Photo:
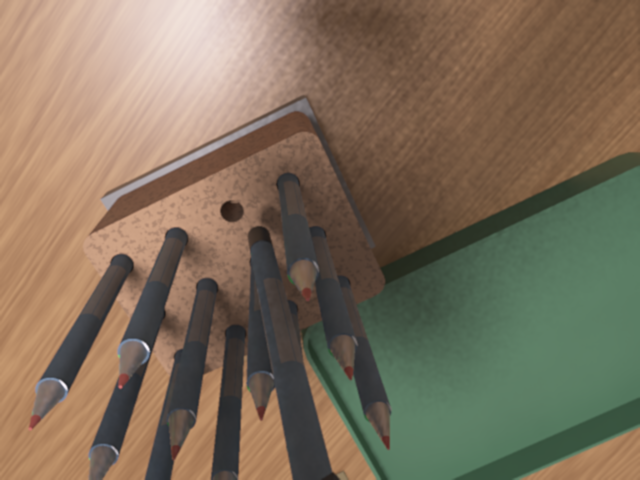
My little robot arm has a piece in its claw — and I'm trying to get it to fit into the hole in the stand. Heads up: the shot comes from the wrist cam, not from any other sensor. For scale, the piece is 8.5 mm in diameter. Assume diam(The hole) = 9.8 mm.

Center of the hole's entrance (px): (231, 211)
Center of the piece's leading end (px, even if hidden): (258, 234)
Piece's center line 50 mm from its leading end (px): (275, 311)
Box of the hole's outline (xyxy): [220, 200, 243, 222]
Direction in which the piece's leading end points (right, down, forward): [-0.19, -0.46, 0.86]
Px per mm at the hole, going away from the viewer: 2.3
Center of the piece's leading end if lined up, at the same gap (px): (228, 233)

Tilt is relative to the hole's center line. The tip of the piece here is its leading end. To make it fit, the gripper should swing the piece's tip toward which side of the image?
Right

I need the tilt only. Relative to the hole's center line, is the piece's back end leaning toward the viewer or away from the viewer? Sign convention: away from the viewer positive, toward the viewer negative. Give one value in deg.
6
